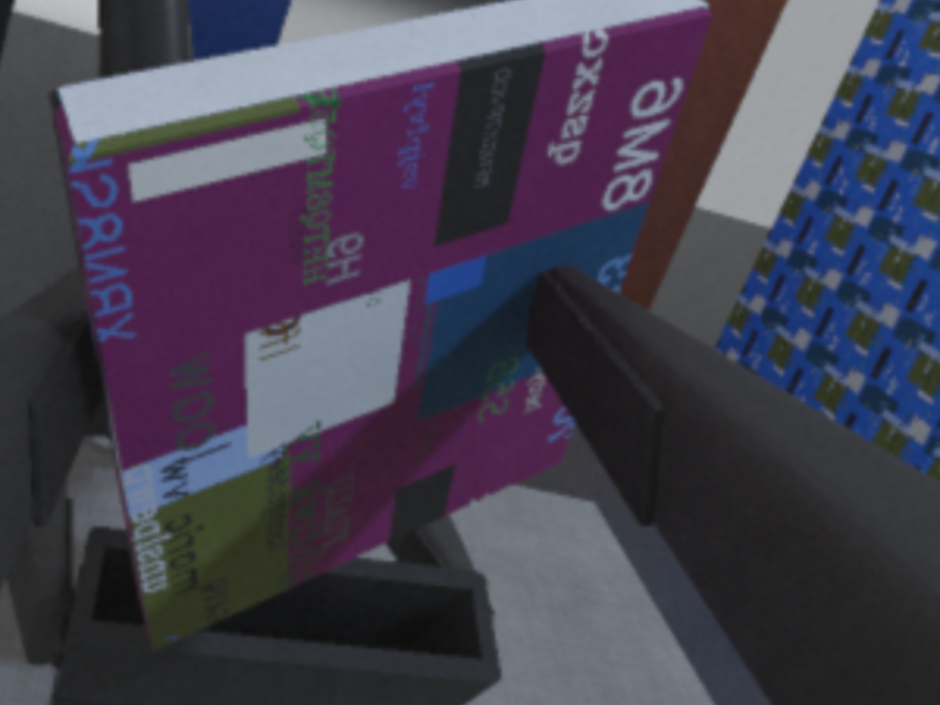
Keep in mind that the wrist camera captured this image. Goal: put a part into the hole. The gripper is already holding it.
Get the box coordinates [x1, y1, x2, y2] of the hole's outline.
[91, 546, 482, 659]
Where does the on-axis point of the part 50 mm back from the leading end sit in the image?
(382, 337)
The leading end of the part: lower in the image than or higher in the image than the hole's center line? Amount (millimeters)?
higher, 2 mm
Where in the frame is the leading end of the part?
(362, 518)
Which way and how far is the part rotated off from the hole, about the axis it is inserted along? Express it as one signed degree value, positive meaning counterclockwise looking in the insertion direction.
+23°
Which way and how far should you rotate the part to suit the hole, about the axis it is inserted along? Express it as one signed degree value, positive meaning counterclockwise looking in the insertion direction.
-23°
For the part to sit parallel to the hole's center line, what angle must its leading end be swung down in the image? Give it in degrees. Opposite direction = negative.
-6
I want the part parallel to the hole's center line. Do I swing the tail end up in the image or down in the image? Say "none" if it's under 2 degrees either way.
down
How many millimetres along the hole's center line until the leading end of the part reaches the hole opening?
38 mm
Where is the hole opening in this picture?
(295, 603)
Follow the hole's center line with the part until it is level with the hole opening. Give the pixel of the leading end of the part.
(306, 592)
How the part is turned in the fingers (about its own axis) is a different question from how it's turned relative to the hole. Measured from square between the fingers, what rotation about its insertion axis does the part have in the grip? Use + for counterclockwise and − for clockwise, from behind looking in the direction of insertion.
23°
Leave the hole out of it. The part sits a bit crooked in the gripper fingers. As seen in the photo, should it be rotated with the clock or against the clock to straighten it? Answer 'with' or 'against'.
with
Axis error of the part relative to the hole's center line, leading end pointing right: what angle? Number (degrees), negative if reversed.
14
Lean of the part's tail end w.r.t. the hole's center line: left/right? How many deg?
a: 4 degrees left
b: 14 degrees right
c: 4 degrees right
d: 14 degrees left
d
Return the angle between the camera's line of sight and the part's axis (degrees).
29 degrees
